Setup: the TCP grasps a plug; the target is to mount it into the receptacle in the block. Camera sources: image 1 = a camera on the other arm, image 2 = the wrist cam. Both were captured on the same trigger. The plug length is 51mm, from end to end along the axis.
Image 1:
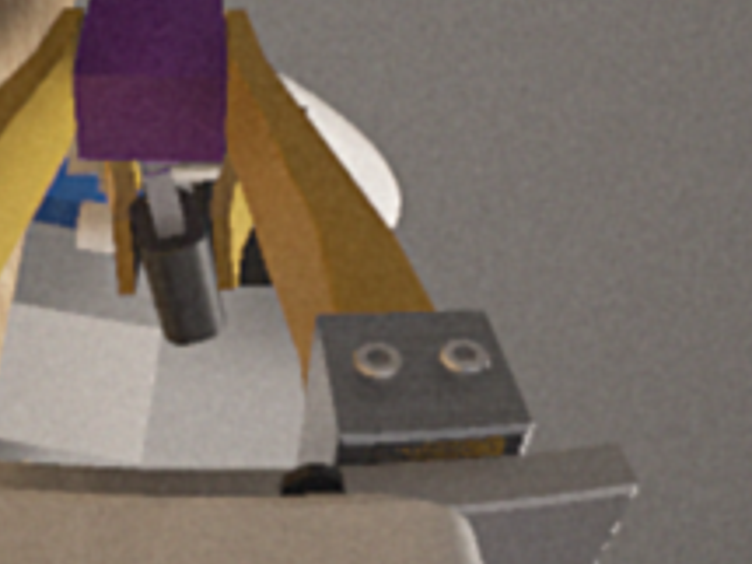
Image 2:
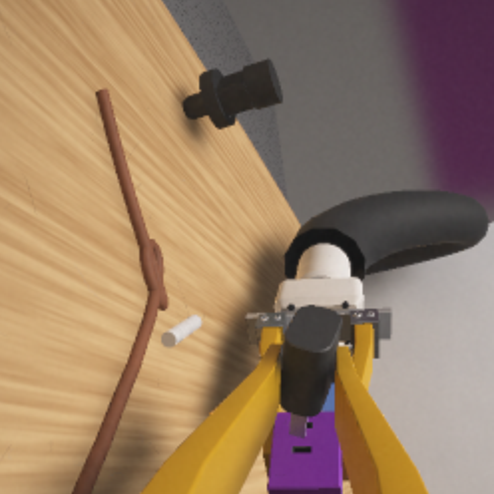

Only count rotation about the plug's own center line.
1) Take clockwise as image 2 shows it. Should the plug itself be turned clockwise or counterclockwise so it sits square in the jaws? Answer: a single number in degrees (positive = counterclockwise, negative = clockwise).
14
